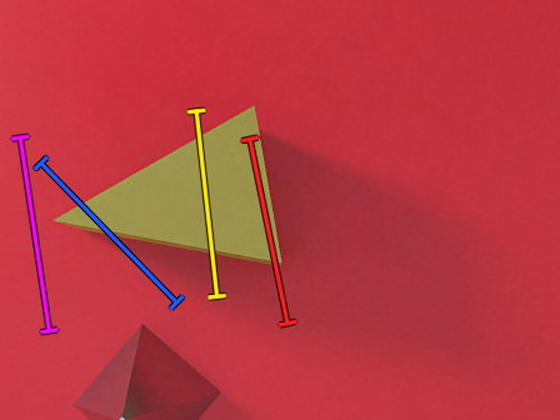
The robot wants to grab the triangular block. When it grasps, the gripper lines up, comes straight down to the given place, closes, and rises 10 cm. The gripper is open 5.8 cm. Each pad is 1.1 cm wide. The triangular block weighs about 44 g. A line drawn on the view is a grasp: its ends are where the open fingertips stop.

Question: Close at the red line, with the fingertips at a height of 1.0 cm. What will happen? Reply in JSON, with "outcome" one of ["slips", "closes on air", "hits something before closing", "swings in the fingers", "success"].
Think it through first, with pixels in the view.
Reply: Open fingertips: [249, 139] and [287, 323]
Way in: a finger hits the triangular block at [254, 106].
Answer: {"outcome": "hits something before closing"}
